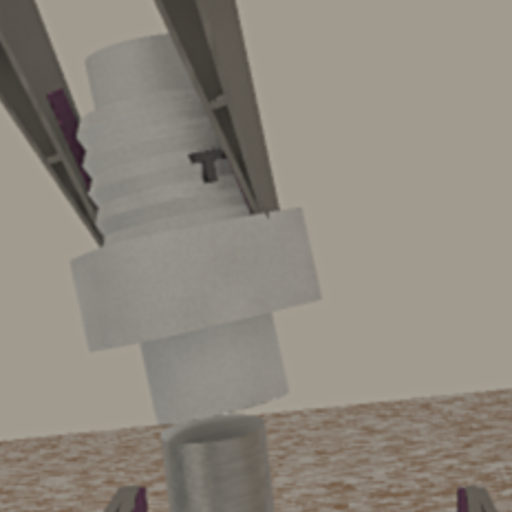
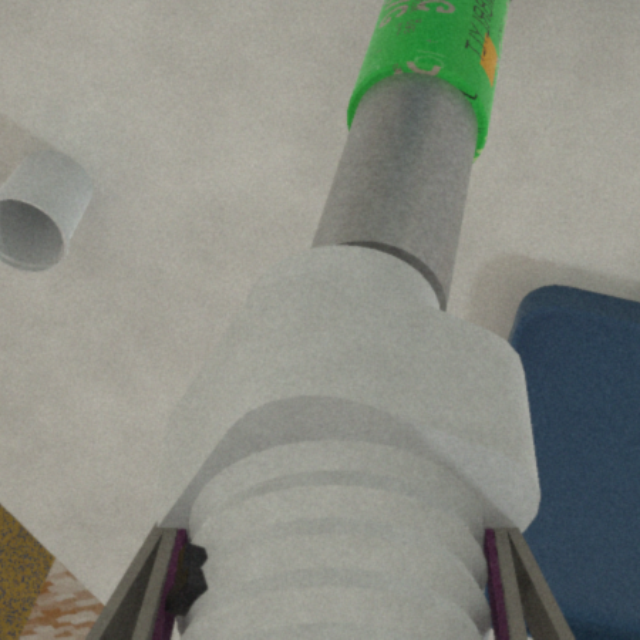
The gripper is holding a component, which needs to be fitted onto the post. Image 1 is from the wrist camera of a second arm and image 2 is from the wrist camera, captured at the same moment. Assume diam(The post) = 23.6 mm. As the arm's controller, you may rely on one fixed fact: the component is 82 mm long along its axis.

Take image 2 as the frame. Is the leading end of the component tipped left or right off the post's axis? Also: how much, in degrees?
10° left
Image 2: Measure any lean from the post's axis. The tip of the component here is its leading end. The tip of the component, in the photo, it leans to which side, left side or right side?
left
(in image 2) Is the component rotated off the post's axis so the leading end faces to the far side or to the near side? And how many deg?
1° to the near side
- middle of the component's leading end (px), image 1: [223, 407]
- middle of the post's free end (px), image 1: [212, 428]
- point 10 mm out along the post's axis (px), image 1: [207, 384]
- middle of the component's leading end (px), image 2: [342, 317]
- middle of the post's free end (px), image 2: [372, 299]
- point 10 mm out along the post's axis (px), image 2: [361, 343]
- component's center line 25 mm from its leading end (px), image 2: [339, 444]
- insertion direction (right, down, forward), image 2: [0.17, -0.61, 0.78]
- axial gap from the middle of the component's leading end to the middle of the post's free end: 4.9 mm
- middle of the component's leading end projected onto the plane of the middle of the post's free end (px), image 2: [348, 296]
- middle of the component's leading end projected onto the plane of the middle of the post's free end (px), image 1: [226, 429]
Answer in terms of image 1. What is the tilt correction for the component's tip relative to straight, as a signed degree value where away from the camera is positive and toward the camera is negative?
+8°
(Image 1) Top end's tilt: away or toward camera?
away
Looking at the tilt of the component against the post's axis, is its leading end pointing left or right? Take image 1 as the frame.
right
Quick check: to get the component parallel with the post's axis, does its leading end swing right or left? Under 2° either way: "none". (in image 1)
left
